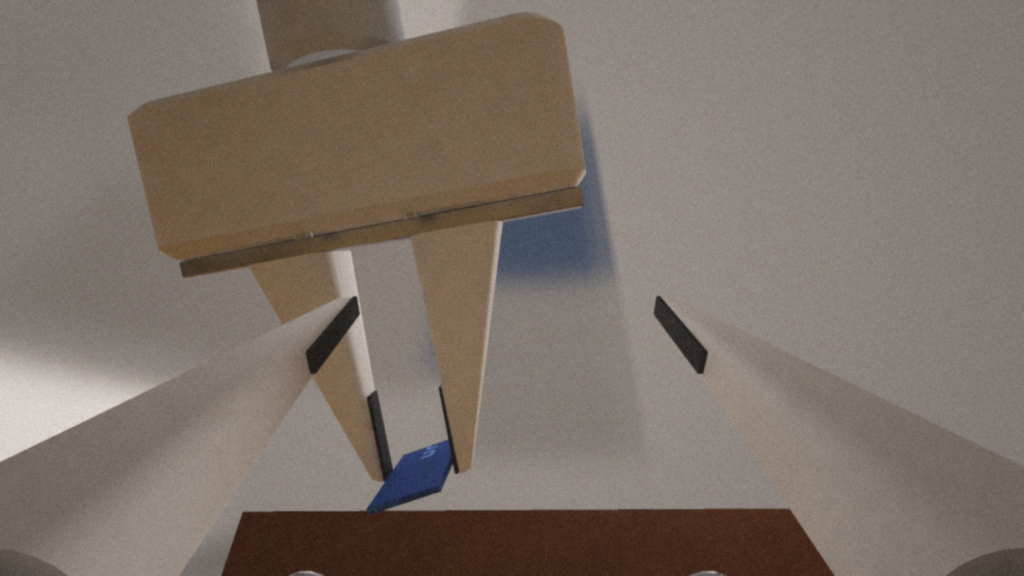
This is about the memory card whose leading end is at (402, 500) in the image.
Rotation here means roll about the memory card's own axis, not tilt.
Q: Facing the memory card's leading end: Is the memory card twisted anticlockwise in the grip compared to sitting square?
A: yes

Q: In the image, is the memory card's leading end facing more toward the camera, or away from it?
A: toward

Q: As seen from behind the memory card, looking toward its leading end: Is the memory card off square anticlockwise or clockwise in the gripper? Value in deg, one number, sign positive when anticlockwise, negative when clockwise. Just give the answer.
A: -12
